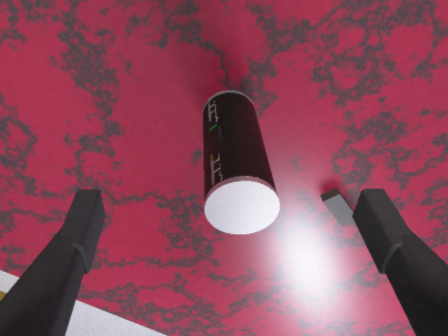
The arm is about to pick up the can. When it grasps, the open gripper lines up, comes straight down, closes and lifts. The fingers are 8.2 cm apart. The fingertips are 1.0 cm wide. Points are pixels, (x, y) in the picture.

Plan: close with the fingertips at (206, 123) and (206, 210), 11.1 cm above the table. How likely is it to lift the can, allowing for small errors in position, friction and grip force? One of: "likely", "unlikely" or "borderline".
unlikely
